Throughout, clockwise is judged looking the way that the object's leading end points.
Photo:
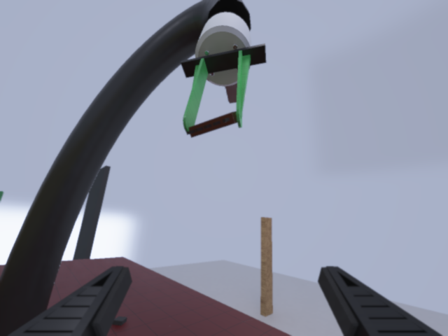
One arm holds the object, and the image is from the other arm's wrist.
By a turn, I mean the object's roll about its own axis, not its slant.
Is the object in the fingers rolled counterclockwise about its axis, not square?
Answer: No

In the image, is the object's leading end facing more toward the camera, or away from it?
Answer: Toward

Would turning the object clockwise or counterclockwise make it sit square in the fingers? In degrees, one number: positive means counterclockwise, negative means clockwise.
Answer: 11
